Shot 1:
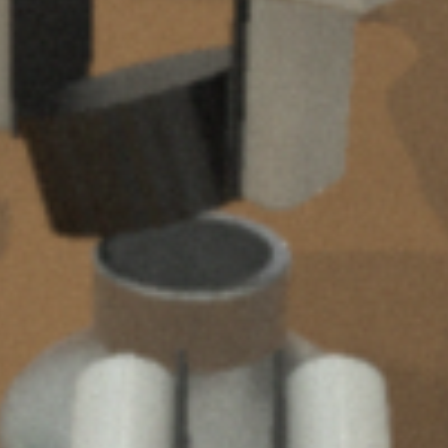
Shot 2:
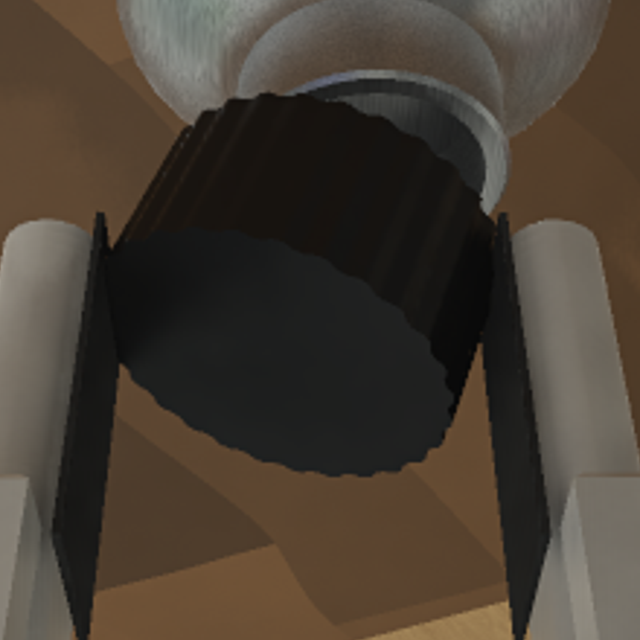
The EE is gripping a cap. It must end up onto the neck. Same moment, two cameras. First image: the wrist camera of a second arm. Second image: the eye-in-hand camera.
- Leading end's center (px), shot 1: (168,196)
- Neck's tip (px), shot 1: (191,249)
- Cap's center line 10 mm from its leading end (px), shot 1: (148,127)
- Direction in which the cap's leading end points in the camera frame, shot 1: [0.25, 0.92, 0.30]
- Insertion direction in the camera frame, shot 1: [-0.04, 0.88, 0.47]
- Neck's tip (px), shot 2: (372,177)
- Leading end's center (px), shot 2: (329,226)
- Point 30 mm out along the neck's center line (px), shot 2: (384,432)
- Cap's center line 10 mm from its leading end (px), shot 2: (294,304)
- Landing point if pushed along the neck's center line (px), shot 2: (329,175)
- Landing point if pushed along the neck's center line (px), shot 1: (167,240)
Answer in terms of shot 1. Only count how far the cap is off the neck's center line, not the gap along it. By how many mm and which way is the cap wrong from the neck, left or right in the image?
3.5 mm left
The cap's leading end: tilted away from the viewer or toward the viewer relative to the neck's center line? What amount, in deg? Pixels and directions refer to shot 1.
11° toward
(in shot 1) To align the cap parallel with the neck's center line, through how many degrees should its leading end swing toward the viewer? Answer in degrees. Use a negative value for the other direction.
-11
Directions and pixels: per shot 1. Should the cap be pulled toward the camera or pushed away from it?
pulled
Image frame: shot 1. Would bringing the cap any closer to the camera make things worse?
No
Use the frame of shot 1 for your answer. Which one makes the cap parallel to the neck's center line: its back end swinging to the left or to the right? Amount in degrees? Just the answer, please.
17° right
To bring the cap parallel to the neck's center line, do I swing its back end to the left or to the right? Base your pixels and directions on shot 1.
Right
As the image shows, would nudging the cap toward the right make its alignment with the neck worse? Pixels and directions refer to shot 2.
No
